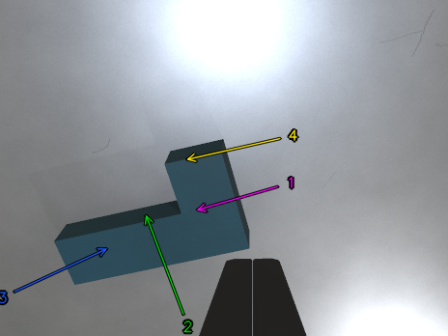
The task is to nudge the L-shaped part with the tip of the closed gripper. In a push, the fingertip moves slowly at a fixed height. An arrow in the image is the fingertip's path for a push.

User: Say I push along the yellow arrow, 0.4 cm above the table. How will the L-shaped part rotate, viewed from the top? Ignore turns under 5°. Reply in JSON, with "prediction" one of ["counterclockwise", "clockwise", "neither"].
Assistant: {"prediction": "counterclockwise"}
